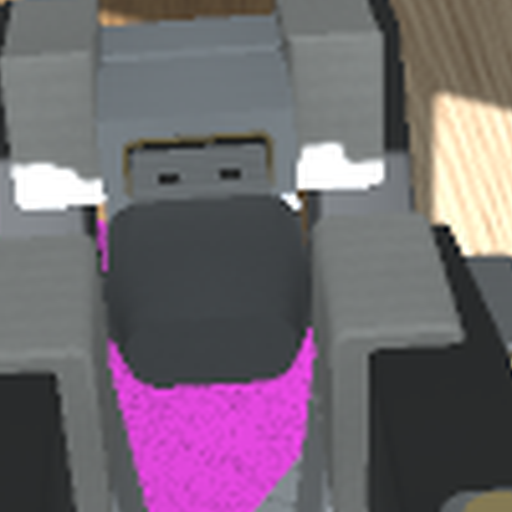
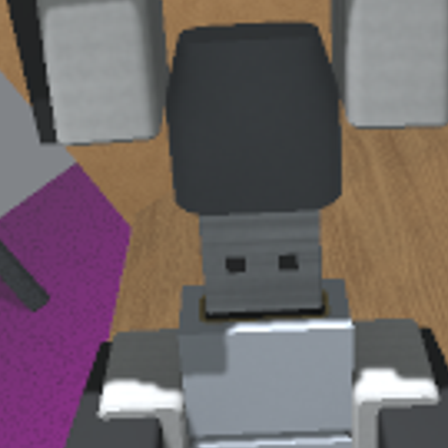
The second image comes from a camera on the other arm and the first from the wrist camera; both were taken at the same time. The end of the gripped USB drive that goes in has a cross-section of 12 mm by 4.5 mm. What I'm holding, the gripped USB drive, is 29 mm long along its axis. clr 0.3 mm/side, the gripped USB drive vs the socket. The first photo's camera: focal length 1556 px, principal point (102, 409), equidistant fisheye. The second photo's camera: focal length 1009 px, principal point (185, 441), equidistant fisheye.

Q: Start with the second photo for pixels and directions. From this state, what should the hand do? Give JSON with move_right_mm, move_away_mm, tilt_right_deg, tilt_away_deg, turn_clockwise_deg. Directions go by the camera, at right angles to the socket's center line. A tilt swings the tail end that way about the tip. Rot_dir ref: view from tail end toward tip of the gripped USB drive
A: {"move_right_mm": 0.0, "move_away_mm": 0.0, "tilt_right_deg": 0, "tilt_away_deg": 0, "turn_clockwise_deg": 0}
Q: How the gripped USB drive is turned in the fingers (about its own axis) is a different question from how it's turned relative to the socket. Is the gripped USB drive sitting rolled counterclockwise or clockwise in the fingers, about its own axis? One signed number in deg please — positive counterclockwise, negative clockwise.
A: 0
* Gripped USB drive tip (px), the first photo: (199, 168)
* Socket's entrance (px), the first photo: (198, 165)
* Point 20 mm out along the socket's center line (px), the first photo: (207, 283)
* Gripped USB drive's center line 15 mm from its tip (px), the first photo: (205, 253)
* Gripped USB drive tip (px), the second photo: (263, 301)
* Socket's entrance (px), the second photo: (264, 305)
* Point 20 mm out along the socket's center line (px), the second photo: (254, 127)
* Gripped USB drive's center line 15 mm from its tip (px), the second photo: (256, 170)
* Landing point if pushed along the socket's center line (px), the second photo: (264, 305)
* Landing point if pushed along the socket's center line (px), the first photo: (198, 165)
